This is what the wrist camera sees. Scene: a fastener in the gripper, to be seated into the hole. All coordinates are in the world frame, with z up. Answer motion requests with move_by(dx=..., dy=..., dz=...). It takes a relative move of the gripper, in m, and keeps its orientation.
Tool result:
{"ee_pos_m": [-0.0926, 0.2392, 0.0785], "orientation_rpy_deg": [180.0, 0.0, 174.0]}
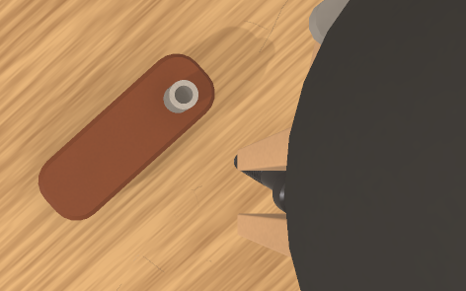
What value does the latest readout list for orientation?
[180.0, 0.0, 174.0]
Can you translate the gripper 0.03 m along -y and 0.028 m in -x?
move_by(dx=-0.0280, dy=-0.0300, dz=0.0000)
